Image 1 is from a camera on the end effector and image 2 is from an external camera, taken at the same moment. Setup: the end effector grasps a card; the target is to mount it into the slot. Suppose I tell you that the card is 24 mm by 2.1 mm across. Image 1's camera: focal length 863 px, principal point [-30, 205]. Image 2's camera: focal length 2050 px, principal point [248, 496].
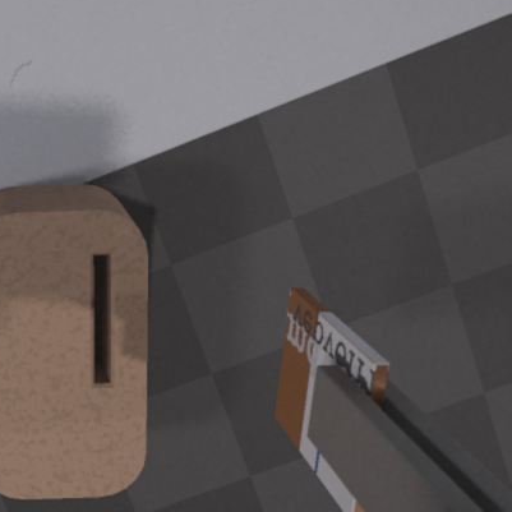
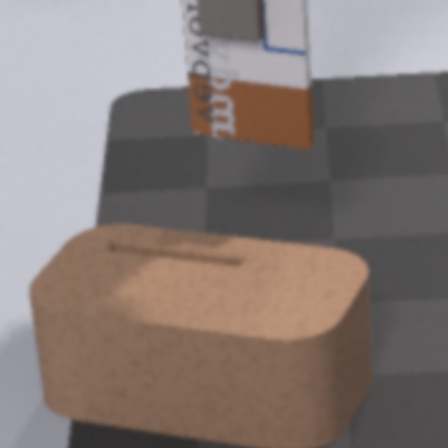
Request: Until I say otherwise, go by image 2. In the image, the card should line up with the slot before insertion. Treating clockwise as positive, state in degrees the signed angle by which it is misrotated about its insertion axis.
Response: +4°
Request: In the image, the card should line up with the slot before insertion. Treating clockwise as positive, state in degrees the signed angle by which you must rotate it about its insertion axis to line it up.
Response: -4°
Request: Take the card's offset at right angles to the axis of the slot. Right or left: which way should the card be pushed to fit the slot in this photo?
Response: It should be pushed to the left.
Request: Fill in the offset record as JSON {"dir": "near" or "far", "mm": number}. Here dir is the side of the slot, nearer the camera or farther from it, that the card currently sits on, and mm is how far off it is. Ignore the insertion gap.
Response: {"dir": "far", "mm": 27}
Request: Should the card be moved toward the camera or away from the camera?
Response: toward the camera
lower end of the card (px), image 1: [288, 352]
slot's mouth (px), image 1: [102, 321]
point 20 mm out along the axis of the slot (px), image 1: [121, 366]
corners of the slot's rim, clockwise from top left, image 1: [93, 255], [111, 255], [111, 384], [94, 385]
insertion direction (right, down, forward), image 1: [0.00, -0.23, 0.97]
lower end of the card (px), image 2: [252, 139]
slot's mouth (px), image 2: [175, 252]
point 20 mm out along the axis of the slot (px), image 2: [165, 150]
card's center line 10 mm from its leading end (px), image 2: [249, 90]
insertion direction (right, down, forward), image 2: [0.06, 0.82, 0.57]
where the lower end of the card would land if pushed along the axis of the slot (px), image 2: [255, 178]
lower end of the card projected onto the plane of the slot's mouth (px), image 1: [273, 335]
